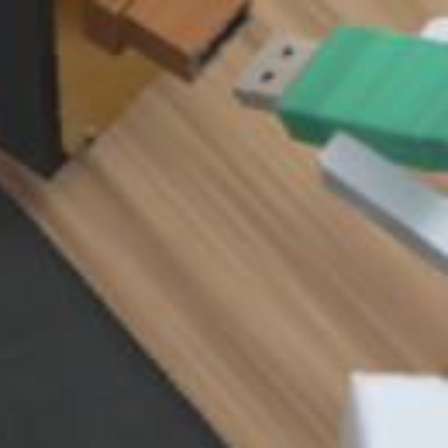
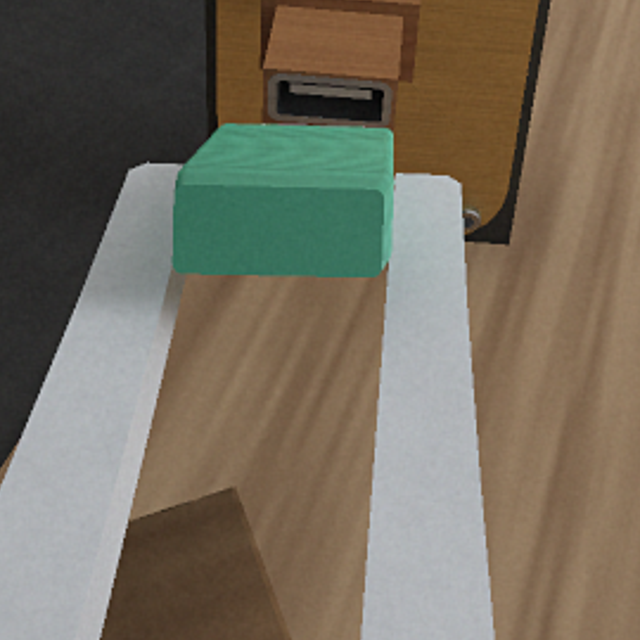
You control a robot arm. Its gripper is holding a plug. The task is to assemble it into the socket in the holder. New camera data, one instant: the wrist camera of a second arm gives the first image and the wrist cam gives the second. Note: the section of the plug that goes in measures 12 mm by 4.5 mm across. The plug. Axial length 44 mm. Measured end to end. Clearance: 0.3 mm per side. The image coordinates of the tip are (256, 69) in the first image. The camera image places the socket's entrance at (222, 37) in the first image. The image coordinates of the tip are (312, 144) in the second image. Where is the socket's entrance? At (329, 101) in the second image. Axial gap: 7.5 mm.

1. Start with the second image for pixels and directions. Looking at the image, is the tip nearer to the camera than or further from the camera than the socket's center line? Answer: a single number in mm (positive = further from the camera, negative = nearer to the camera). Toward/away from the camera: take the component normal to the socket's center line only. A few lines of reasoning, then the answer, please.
The second image: tip at (312, 144), socket at (329, 101)
The first image: tip at (256, 69), socket at (222, 37)
Let g be the gap along the axis, d the offset away from the second image's camera, and s the offset to the right in the second image
s ≈ -1.2 mm
In the second image it looks 5.1 mm out along the axis: 0.63 g + 0.78 d = 5.1
In the first image it looks 7.1 mm out along the axis: 0.95 g + 0.26 d + 0.17 s = 7.1
Solving: g = 7.6 mm, d = 0.4 mm
Answer: 0.4
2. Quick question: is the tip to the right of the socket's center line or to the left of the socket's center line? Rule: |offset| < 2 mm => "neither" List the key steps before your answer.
Tip at (312, 144), socket at (329, 101)
Gap along the axis ≈ 7.5 mm
Pushed straight in, it lands at (318, 103)
Its miss has a component of 10.4 px to the left
Scale that way ≈ 8.44 px/mm
Offset = 10.4 / 8.44 = 1.2 mm
Answer: neither
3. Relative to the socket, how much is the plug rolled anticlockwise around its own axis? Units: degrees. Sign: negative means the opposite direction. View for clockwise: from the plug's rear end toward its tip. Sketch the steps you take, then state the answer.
Across its tip, its midline runs from (259, 142) to (364, 145)
Matched to the socket, that would run from (259, 140) to (364, 148)
So it's rolled about 3° anticlockwise
Answer: 3
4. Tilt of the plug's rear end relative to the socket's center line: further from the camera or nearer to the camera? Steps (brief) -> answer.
If it were straight, the plug would be seen about 41° from end-on
It's seen about 10° from end-on
Its rear end leans 41 - 10 = 31° nearer to the camera, so its tip points further from the camera
Answer: Nearer
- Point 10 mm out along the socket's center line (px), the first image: (274, 70)
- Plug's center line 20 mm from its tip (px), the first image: (354, 89)
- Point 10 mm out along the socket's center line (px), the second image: (321, 156)
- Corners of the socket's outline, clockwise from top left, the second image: (276, 79), (384, 88), (381, 122), (275, 114)
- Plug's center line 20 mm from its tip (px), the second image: (300, 176)
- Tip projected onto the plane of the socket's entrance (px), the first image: (217, 44)
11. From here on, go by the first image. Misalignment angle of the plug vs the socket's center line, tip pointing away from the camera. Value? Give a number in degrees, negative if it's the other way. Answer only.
28
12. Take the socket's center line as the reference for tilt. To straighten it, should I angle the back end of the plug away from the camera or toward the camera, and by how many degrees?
Away from the camera, 28 degrees
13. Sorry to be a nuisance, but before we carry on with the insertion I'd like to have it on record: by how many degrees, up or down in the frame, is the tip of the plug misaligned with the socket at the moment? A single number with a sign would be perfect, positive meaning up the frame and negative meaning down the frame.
-15°
